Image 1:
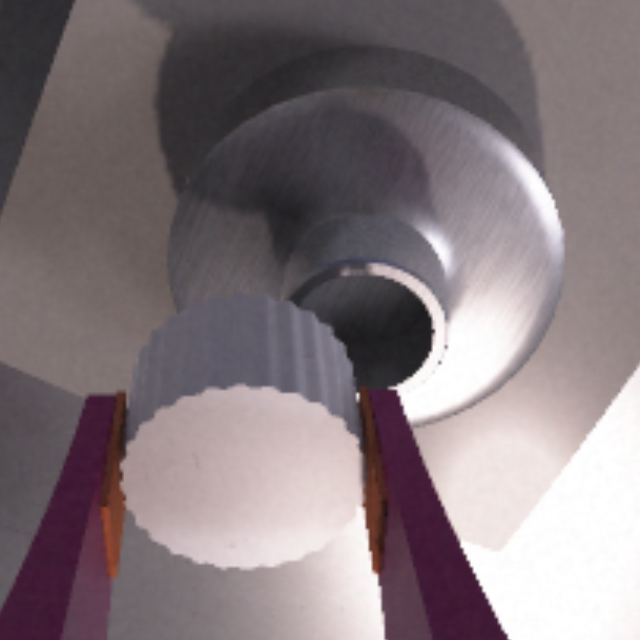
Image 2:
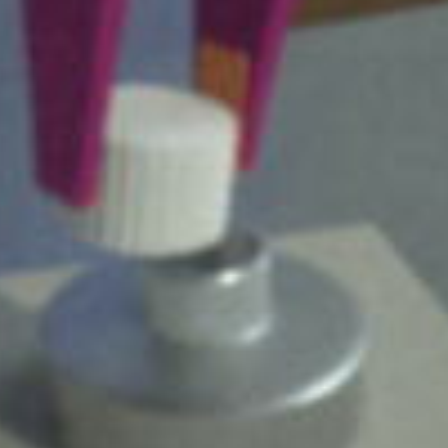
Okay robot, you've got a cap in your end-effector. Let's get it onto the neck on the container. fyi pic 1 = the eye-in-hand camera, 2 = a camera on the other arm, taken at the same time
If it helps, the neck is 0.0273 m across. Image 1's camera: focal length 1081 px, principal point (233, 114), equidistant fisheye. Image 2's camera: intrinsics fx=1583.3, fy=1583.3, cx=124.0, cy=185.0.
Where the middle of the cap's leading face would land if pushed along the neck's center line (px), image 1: (252, 339)
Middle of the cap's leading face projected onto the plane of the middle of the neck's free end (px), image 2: (141, 276)
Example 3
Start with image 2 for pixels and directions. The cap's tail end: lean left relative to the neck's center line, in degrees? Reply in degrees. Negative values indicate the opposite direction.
-6
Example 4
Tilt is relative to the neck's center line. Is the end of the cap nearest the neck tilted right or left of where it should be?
left
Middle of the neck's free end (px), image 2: (203, 245)
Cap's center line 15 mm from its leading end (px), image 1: (243, 452)
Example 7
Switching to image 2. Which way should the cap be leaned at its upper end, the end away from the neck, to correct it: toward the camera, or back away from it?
Toward the camera
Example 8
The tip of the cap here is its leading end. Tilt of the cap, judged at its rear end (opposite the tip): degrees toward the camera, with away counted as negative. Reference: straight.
-4°
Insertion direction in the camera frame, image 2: [0.02, 0.89, 0.46]
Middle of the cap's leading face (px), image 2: (140, 218)
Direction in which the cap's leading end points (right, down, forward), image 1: [0.00, -0.38, 0.93]
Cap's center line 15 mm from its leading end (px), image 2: (146, 146)
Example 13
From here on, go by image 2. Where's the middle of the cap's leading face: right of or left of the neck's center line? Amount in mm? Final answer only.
12 mm left
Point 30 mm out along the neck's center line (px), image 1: (356, 459)
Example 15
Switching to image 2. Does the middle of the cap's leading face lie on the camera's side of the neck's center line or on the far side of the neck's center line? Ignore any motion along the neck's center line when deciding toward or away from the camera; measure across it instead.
Camera's side
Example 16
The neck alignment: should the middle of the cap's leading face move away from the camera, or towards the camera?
Away
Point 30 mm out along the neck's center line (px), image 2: (203, 111)
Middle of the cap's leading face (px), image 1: (243, 387)
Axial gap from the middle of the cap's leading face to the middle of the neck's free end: 13 mm
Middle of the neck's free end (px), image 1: (362, 335)
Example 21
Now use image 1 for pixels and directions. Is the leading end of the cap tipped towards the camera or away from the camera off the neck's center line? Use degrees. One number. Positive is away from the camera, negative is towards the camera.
1
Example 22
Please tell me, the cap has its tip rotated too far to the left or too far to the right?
Too far to the left.
